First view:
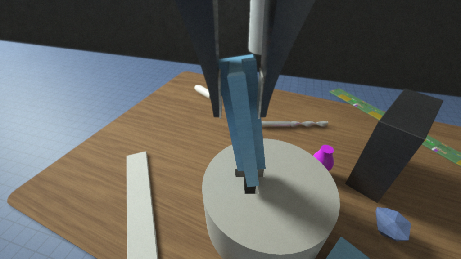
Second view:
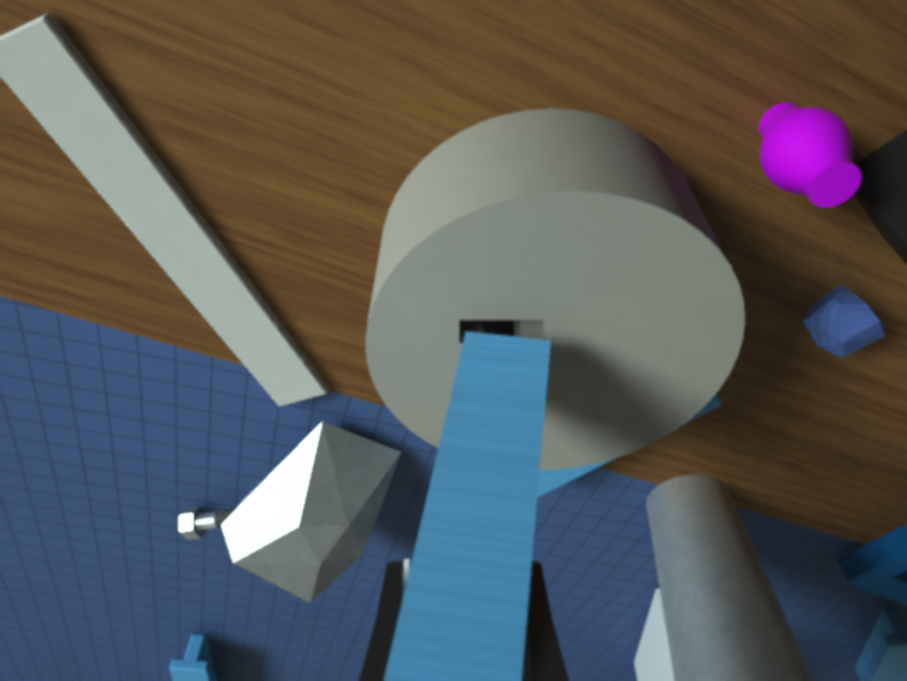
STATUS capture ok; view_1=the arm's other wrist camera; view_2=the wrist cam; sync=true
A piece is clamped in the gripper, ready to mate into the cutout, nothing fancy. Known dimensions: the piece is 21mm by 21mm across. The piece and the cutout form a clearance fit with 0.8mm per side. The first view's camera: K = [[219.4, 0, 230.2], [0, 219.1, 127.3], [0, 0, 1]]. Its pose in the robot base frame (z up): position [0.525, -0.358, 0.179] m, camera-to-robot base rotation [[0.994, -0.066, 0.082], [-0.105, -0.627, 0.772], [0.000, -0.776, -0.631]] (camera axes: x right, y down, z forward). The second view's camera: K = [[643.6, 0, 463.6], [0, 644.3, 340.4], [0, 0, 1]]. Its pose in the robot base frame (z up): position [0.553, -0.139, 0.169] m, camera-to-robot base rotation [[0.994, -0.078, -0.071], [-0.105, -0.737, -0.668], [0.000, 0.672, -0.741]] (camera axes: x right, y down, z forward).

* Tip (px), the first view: (252, 175)
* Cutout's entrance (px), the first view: (250, 180)
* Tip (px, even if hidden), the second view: (506, 363)
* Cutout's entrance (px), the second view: (502, 352)
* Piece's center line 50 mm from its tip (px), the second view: (479, 534)
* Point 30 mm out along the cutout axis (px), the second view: (507, 441)
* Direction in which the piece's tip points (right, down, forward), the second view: [0.16, -0.66, 0.73]
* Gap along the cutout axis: 5.1 mm
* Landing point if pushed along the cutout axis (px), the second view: (505, 349)
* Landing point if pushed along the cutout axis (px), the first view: (251, 179)

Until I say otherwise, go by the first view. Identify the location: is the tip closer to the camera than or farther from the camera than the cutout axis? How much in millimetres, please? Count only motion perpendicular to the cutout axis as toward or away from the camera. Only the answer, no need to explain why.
Farther, 1.1 mm

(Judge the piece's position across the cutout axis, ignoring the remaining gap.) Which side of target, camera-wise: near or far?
Far.

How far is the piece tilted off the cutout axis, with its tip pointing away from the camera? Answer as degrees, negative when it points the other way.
1

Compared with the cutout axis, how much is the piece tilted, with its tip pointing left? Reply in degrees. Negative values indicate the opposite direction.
-9

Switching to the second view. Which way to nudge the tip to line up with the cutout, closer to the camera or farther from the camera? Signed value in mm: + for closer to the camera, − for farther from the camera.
-0.9

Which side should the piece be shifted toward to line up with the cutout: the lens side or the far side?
the far side

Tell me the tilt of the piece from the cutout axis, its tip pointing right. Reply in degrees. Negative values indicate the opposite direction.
9

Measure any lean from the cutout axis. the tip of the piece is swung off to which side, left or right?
right

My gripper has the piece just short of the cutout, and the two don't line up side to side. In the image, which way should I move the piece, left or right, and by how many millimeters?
Left, 1.0 mm

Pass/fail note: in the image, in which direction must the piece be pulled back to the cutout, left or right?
Left
